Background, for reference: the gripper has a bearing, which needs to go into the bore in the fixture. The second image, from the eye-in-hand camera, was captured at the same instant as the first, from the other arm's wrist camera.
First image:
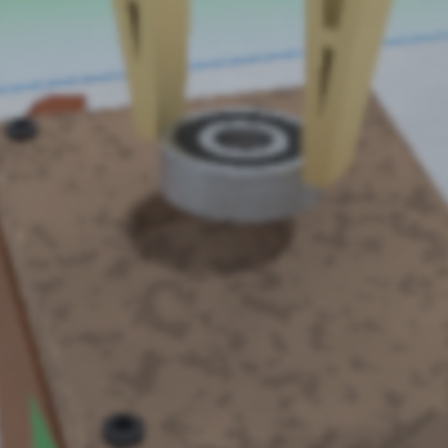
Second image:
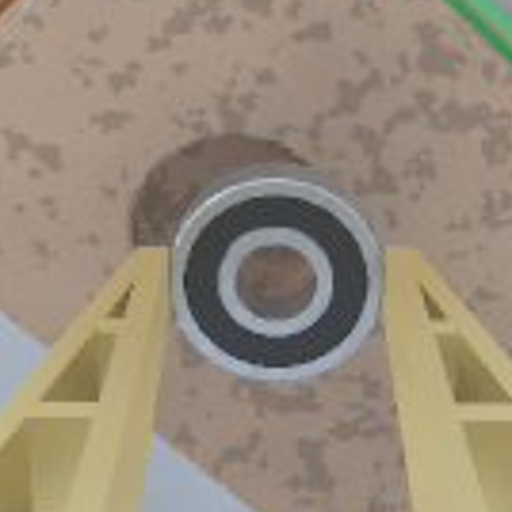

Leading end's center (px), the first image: [241, 185]
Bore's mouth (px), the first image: [209, 224]
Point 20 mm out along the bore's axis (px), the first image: [212, 116]
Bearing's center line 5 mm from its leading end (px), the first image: [242, 155]
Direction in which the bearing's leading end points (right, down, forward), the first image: [-0.02, 0.93, 0.37]
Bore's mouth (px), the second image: [232, 231]
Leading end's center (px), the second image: [277, 260]
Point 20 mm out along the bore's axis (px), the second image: [235, 306]
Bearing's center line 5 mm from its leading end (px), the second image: [276, 274]
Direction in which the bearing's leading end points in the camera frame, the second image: [0.05, -0.23, 0.97]
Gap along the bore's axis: 9.1 mm
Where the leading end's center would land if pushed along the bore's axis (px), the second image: [273, 228]
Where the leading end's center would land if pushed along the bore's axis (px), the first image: [240, 234]

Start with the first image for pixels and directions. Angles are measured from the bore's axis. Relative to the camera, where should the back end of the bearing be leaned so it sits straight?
Toward the camera

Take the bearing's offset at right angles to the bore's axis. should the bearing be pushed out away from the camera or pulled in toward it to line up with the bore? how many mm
pushed out away from the camera, 2.3 mm

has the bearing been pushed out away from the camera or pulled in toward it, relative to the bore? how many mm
pulled in toward the camera, 2.3 mm

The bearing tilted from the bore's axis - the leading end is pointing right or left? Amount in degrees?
0°

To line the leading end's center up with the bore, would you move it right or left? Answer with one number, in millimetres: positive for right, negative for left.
-4.9

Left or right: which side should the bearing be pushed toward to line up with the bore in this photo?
left
